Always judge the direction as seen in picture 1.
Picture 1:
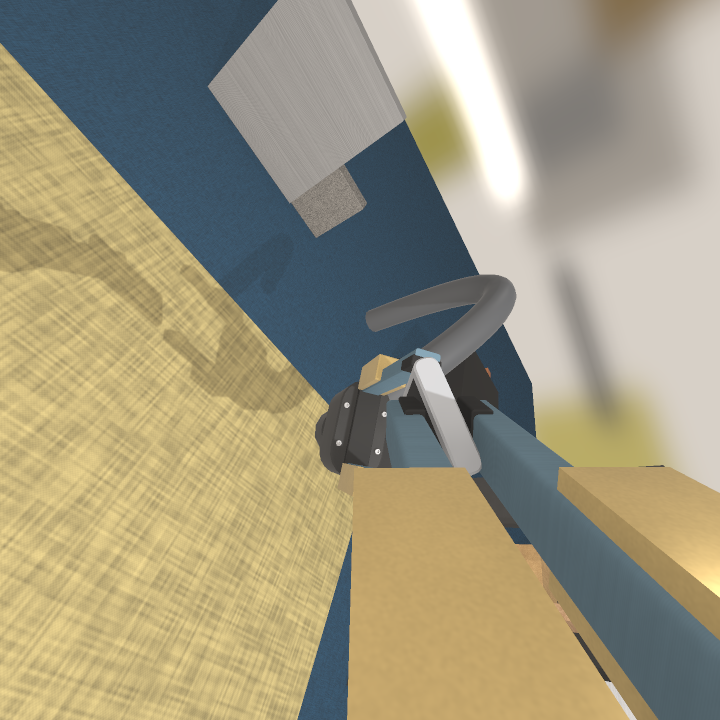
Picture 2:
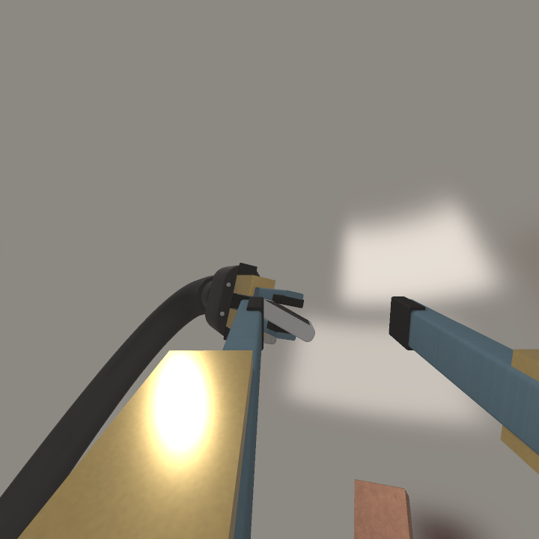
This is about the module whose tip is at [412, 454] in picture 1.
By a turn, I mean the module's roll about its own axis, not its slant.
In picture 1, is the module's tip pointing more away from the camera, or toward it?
away
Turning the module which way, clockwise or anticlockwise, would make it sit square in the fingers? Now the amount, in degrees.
clockwise, 18°
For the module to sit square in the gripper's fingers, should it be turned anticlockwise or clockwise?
clockwise
